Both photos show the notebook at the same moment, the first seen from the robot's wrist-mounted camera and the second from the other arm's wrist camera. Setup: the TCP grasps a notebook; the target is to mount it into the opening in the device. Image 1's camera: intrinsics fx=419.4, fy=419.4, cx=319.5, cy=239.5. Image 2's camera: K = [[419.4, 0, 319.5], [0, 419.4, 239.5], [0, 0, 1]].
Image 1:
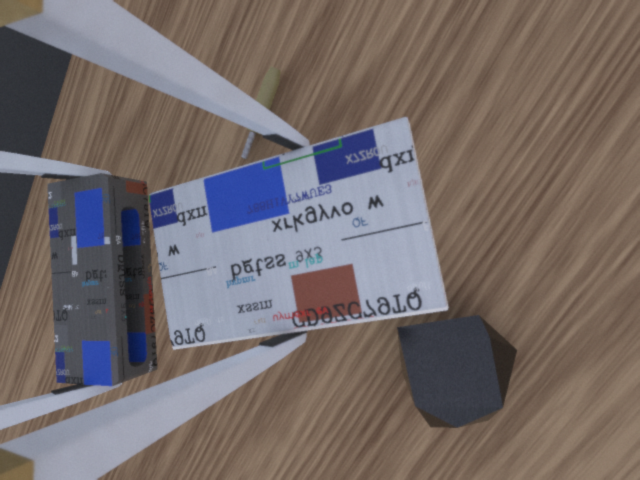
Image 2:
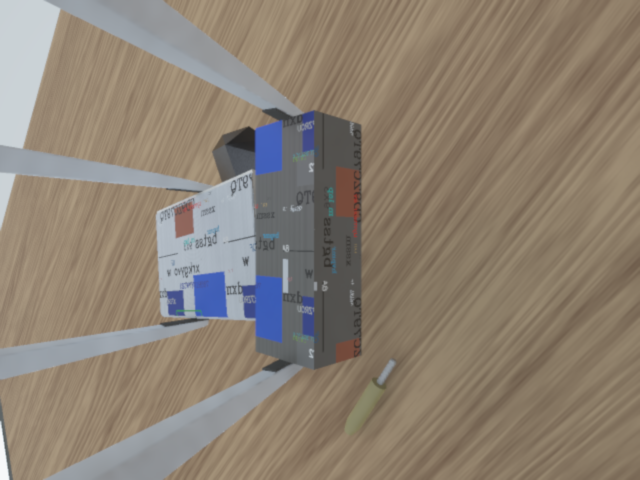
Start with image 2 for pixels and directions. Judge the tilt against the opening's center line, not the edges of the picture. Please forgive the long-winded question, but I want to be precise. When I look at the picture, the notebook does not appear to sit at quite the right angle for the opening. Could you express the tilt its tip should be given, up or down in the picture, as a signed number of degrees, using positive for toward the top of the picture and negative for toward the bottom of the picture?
-6.8°

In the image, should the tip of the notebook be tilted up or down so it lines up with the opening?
down

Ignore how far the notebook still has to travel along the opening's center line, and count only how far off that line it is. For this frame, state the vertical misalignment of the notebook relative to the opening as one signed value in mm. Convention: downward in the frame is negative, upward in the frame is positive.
-6.1 mm

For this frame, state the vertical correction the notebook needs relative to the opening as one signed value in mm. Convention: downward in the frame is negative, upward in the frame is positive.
+6.1 mm

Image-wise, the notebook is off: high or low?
Low

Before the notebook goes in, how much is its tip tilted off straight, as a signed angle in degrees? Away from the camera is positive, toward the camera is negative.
-2.7°

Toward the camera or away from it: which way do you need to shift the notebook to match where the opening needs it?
Toward
